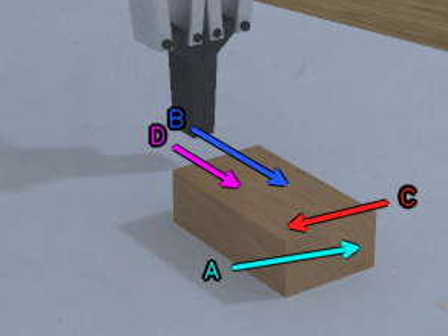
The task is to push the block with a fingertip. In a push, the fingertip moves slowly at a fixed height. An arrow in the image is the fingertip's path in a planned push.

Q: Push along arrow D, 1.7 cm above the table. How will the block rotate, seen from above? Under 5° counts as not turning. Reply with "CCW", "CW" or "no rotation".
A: no rotation
